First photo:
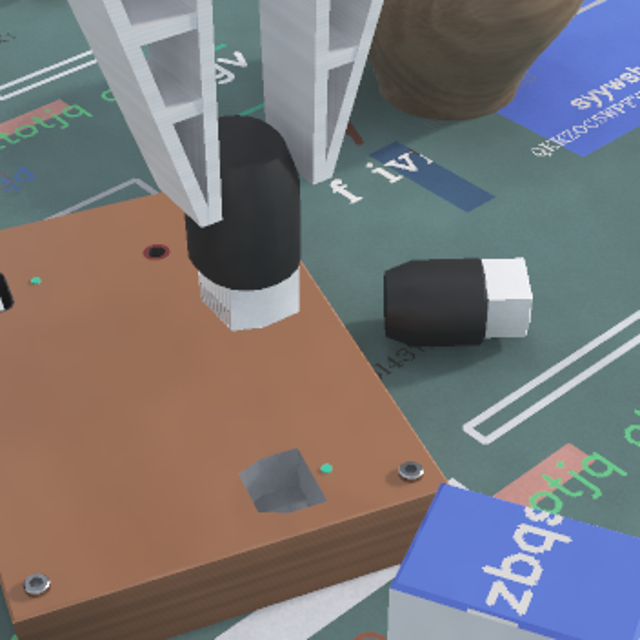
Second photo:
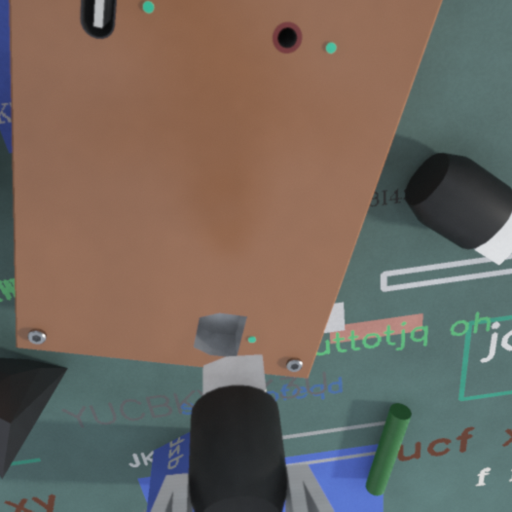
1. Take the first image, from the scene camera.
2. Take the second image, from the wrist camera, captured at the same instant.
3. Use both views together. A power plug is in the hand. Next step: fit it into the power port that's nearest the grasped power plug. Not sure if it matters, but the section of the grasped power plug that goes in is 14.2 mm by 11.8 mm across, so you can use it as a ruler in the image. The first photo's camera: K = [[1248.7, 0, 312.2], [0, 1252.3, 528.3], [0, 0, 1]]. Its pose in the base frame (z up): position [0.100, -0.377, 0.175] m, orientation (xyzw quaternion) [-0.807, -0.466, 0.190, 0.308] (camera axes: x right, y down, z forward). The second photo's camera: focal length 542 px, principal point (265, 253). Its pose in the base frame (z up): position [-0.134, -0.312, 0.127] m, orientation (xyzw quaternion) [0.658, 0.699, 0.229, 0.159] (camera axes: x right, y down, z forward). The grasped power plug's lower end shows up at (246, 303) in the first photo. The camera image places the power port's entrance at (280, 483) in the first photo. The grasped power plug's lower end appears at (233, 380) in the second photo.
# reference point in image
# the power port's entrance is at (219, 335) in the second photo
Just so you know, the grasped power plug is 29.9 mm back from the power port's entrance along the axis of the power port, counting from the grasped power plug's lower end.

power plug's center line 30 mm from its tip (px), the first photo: (238, 143)
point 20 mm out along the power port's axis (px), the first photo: (275, 398)
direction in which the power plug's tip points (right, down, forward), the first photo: [0.00, 0.66, 0.75]
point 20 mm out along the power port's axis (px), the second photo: (219, 391)
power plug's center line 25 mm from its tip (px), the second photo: (238, 492)
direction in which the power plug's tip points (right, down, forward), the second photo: [-0.08, -0.56, 0.83]
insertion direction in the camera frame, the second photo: [-0.08, -0.53, 0.84]
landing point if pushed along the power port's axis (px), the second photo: (230, 294)
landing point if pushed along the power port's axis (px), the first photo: (256, 434)
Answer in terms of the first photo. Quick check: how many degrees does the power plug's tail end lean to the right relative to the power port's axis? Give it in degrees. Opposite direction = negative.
1
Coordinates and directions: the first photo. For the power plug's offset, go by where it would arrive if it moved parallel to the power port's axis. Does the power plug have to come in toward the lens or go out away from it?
in
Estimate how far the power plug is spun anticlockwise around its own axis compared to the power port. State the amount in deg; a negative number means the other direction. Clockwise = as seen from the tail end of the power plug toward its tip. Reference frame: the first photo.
13
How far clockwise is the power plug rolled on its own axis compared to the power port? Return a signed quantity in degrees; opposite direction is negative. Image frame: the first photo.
-13
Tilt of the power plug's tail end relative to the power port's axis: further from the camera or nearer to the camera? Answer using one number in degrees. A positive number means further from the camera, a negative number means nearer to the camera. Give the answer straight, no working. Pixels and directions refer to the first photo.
-2
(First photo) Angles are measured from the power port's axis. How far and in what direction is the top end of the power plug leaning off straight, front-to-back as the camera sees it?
2° toward the camera
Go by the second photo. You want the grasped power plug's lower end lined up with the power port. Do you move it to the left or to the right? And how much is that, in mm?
left, 3 mm
